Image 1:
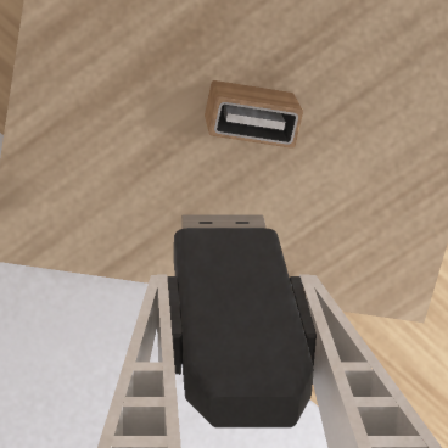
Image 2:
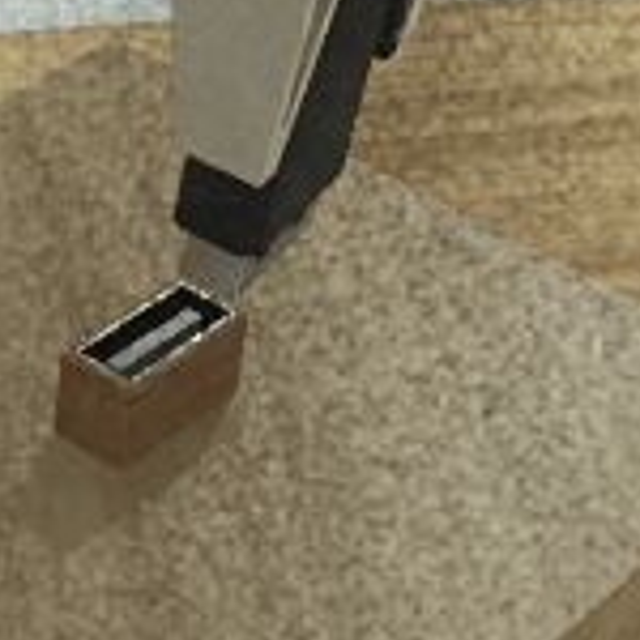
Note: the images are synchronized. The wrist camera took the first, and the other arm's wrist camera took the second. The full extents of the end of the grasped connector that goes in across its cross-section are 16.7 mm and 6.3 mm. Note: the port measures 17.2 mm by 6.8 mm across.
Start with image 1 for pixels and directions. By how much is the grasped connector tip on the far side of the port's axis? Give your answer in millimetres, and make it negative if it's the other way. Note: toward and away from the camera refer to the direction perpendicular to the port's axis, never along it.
+9.5
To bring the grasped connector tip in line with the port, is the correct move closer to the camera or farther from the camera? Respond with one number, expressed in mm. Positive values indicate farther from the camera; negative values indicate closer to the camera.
-9.5
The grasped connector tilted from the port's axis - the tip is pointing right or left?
right
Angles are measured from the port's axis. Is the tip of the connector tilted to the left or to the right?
The tip is tilted to the right.
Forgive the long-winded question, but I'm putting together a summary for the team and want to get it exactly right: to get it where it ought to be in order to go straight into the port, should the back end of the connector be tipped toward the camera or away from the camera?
Toward
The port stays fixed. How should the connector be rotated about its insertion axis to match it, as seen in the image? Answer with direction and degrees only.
clockwise 10 degrees
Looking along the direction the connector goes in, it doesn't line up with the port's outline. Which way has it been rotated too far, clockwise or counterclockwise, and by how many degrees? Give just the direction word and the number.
counterclockwise 10
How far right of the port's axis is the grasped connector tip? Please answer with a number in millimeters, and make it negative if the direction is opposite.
-13.5
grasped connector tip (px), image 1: (221, 226)
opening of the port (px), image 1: (256, 123)
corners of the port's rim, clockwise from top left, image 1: (222, 103), (296, 115), (290, 142), (216, 131)
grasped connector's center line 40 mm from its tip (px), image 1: (247, 377)
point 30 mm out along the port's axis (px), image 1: (281, 187)
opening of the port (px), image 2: (156, 332)
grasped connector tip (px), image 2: (245, 248)
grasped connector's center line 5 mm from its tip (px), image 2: (255, 208)
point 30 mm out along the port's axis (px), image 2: (186, 88)
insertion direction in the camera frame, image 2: [-0.06, 0.80, 0.60]
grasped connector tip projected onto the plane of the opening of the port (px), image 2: (220, 427)
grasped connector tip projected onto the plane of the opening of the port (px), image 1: (210, 176)
